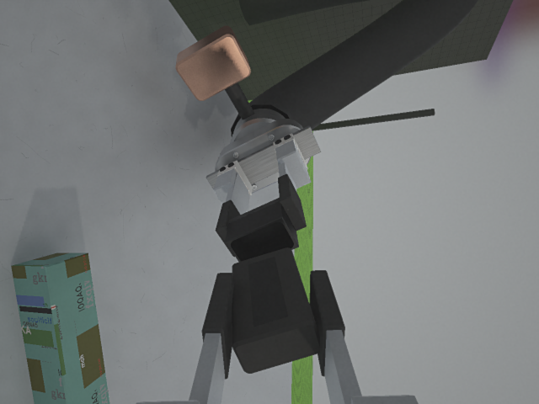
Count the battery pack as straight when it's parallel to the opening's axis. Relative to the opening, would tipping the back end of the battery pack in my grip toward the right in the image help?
No
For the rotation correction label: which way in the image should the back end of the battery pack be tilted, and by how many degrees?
Left, 6°
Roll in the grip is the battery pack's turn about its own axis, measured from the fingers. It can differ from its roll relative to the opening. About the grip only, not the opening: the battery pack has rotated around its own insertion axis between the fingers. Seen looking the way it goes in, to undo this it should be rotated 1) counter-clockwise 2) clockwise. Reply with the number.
2
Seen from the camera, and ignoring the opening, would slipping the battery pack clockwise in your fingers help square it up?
Yes
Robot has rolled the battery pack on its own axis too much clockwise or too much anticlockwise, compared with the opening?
clockwise
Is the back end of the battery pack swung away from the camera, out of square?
No
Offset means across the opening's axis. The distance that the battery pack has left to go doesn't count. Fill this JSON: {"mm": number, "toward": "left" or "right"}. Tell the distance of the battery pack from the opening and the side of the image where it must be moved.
{"mm": 1.6, "toward": "left"}
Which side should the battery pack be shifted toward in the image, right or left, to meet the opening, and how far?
Left, 1.6 mm
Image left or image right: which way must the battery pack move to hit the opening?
Image left
